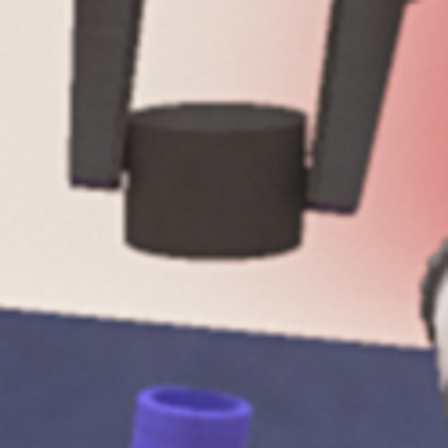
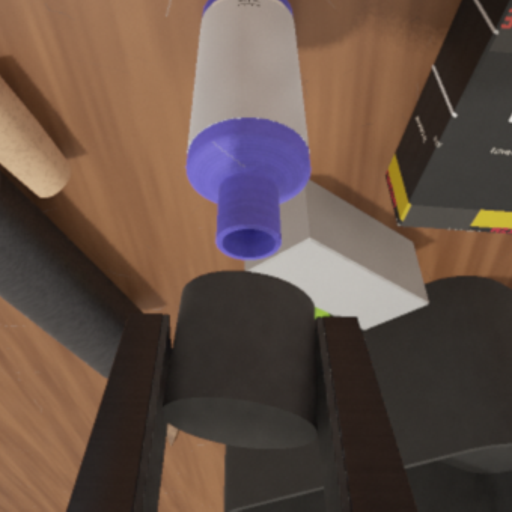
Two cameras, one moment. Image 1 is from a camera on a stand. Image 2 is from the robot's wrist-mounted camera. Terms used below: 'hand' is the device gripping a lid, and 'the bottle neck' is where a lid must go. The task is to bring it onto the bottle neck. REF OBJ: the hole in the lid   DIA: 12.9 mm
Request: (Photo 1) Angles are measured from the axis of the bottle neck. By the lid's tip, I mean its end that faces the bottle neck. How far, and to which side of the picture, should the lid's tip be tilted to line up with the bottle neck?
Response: 5° to the left

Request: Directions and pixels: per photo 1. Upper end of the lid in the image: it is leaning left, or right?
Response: left

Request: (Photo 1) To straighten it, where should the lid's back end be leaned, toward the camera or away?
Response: It should be leaned away from the camera.

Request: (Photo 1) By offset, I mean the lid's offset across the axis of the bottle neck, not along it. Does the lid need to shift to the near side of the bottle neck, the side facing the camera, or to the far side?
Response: near

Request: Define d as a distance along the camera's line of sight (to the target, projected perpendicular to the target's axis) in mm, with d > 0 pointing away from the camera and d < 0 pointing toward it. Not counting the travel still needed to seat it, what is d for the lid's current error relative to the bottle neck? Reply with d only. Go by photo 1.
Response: 11

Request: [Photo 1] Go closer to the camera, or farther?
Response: Closer.
